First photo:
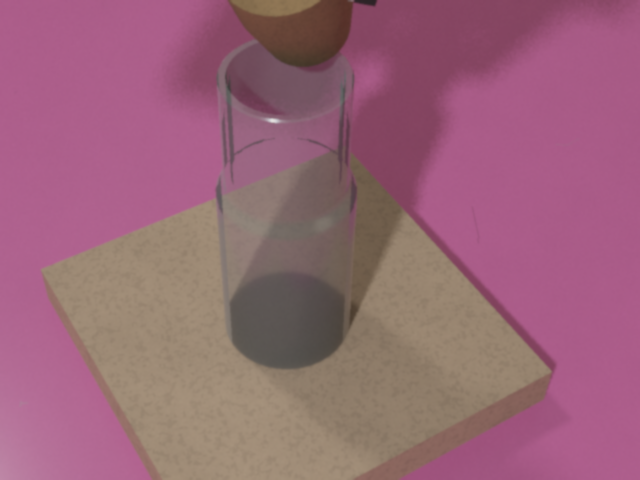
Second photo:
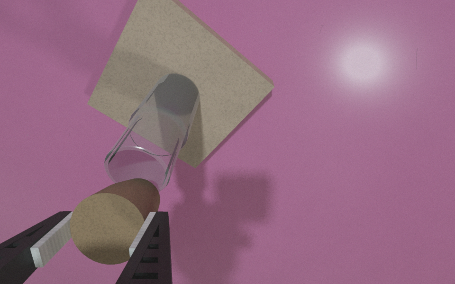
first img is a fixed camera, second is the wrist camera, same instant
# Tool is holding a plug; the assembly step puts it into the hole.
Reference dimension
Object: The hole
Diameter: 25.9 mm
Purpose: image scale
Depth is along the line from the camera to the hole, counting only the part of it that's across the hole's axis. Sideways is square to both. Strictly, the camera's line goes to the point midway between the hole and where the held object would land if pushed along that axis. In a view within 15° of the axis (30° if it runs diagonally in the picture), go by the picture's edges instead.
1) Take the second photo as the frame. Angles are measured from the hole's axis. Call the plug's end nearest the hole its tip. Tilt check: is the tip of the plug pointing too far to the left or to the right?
right
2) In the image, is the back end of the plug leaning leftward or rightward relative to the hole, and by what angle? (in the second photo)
Leftward, 11.4°
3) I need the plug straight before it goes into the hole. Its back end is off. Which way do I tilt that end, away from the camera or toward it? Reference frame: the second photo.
Away from the camera.
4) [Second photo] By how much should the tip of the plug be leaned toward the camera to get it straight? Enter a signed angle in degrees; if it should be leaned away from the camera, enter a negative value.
24.6°
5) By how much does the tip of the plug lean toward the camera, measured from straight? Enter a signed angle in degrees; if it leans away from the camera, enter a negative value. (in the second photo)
-24.6°
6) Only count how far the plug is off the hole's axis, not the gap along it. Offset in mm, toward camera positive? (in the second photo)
-10.7 mm
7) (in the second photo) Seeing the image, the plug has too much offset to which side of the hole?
The right
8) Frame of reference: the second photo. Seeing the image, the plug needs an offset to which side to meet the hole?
The left
